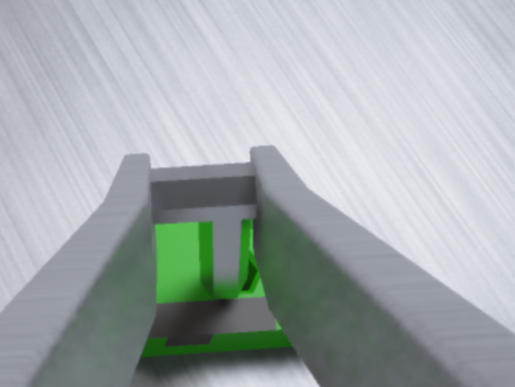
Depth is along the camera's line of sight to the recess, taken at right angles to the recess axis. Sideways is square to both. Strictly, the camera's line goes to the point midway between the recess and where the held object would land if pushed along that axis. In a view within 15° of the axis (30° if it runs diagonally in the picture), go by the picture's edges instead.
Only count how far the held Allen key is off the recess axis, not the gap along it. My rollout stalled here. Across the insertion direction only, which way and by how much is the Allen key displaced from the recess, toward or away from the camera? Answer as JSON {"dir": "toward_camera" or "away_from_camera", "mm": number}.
{"dir": "toward_camera", "mm": 4}

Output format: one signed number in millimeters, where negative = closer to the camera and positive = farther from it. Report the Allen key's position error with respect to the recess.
-4

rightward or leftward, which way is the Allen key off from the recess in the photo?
leftward

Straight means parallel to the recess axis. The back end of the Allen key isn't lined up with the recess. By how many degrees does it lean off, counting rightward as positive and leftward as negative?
-8°

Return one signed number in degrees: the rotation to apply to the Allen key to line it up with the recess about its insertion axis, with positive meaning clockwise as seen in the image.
-3
